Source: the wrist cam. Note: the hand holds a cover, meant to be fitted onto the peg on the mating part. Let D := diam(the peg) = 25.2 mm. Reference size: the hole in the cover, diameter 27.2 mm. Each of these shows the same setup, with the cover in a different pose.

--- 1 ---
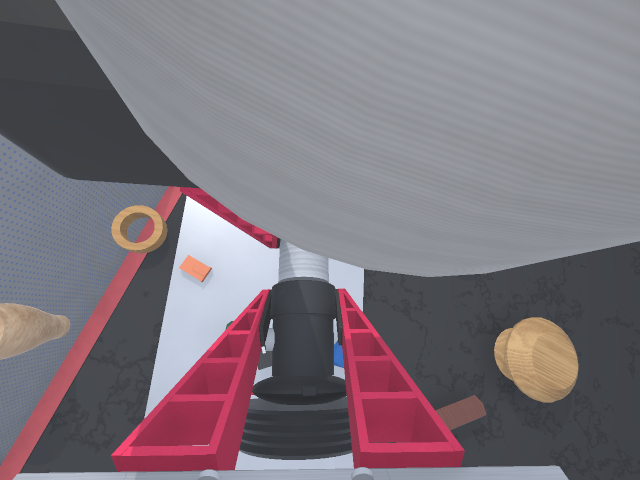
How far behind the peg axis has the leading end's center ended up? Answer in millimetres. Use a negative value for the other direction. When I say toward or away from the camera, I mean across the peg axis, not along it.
1
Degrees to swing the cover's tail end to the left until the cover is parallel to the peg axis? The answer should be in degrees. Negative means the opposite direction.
0

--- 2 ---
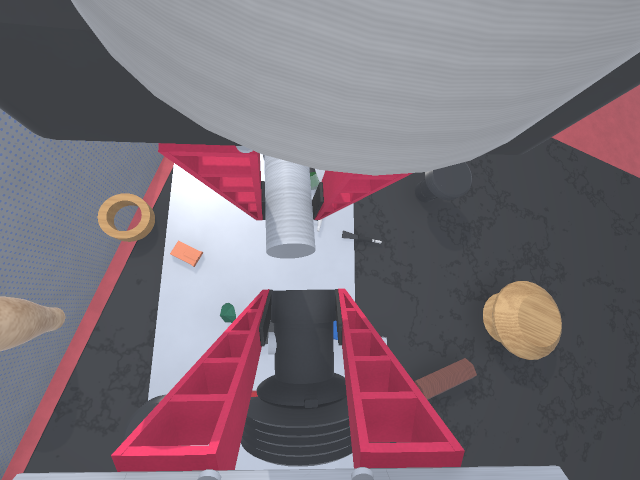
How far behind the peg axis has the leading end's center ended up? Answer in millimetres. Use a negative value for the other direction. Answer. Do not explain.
1
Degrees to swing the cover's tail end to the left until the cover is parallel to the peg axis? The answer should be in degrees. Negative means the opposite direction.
-3

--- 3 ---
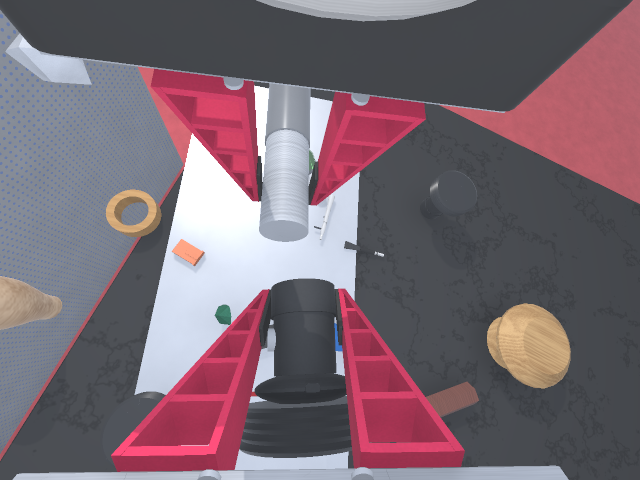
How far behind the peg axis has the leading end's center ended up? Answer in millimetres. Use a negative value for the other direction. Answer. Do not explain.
7
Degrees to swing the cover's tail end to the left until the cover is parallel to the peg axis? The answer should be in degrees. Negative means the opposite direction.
2

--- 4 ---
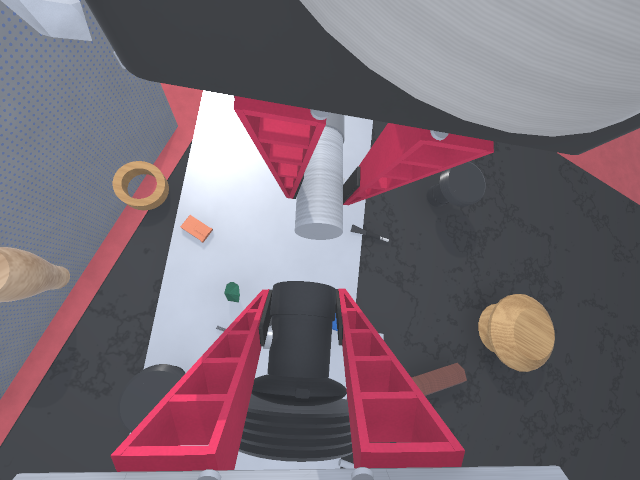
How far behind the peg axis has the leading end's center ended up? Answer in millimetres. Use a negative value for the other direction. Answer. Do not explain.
2
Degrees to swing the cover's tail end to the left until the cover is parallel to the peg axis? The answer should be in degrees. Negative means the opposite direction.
-2

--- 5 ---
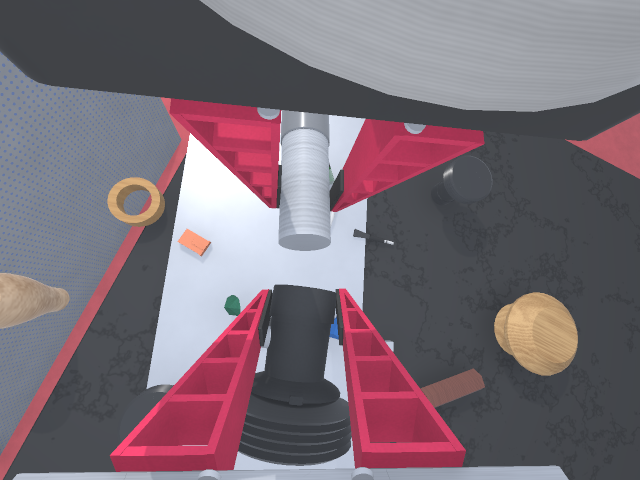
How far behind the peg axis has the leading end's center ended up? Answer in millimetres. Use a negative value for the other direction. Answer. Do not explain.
12
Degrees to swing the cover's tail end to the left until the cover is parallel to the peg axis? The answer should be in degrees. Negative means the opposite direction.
-8

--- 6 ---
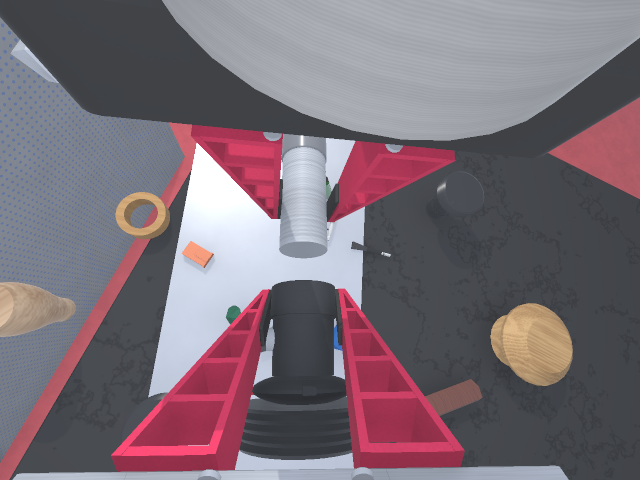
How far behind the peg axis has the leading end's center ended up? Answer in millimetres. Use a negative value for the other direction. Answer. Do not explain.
0
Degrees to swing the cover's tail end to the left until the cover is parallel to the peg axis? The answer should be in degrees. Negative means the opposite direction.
0

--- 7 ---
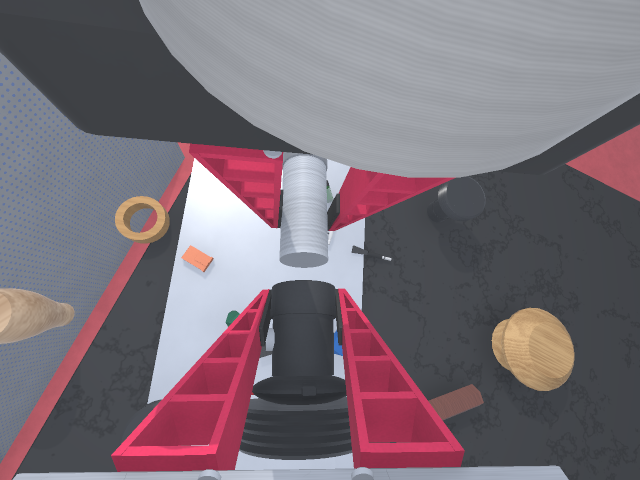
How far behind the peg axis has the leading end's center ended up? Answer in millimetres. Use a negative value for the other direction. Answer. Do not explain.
0
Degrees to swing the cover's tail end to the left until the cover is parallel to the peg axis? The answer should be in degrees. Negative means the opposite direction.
0

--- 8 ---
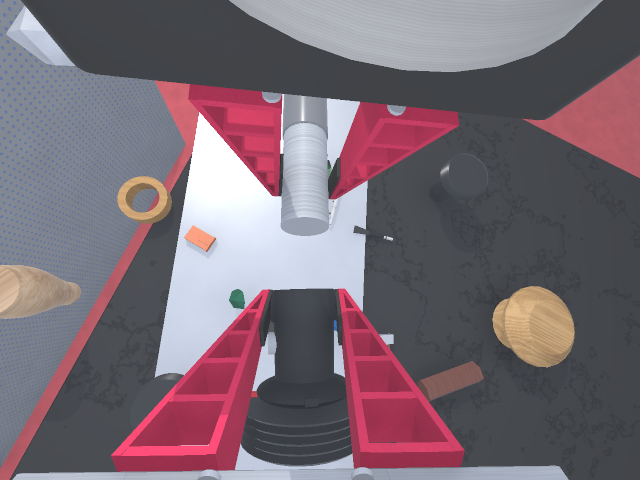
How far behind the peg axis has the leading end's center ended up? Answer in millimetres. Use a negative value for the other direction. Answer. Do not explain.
4
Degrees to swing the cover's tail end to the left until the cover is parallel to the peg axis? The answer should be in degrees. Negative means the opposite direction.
1
